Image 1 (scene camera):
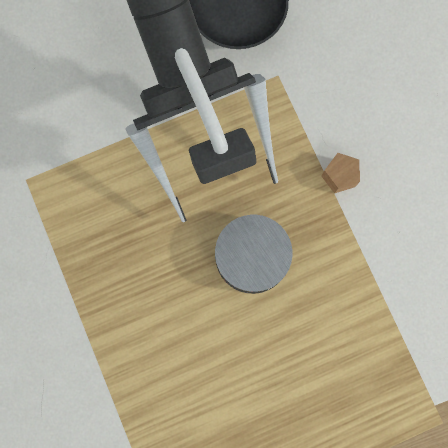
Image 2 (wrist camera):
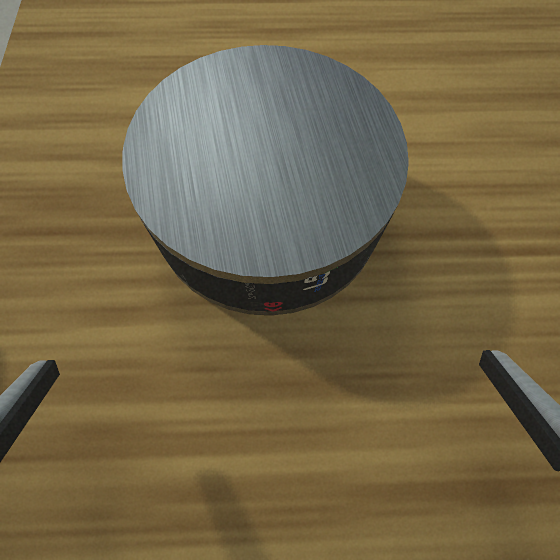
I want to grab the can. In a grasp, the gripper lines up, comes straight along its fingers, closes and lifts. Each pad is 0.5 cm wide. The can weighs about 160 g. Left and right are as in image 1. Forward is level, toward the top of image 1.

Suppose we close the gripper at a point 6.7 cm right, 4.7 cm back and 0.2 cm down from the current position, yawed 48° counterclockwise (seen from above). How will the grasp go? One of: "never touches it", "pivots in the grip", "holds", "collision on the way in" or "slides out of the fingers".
collision on the way in
